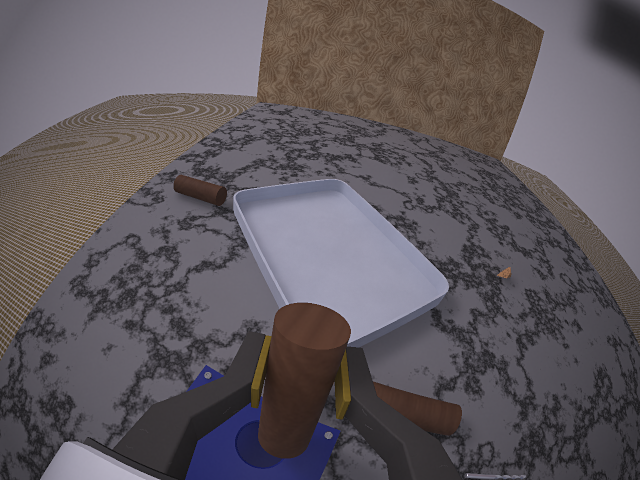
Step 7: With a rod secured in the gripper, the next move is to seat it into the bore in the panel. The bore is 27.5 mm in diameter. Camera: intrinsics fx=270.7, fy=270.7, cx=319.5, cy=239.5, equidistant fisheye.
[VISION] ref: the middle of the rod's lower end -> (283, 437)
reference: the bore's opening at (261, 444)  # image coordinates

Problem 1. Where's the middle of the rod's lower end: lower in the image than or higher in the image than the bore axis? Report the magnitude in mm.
Higher, 3.5 mm
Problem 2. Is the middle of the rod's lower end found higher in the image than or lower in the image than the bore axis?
Higher
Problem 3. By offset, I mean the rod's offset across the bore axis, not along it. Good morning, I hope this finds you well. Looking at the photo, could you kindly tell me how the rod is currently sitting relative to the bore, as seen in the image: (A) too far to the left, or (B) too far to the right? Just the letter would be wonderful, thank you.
B
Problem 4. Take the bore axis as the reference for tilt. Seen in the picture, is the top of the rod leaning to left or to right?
right
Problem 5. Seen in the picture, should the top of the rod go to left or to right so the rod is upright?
left
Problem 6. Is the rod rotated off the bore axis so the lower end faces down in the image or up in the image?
Down
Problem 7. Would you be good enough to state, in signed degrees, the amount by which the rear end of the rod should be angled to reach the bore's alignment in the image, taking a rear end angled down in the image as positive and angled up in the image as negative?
+21°
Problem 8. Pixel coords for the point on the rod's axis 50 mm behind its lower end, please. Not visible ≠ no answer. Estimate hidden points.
(299, 375)
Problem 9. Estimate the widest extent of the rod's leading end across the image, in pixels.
51 px
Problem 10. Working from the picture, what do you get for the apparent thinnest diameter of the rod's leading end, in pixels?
40 px
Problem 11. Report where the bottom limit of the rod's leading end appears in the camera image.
(283, 458)
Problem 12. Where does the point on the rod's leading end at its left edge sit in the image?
(258, 433)
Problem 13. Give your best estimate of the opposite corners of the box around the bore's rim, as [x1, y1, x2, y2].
[236, 421, 287, 467]
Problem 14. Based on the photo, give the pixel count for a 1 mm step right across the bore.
1.9
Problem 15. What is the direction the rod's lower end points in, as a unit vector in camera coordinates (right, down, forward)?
[-0.21, 0.93, 0.30]
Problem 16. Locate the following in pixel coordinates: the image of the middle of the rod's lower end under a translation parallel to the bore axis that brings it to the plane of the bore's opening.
(282, 440)
